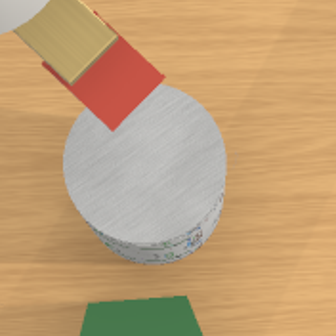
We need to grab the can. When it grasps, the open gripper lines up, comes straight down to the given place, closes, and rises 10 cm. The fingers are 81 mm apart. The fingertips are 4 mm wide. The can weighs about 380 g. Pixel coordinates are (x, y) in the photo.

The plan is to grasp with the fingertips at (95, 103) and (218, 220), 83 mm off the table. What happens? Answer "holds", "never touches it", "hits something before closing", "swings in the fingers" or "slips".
holds
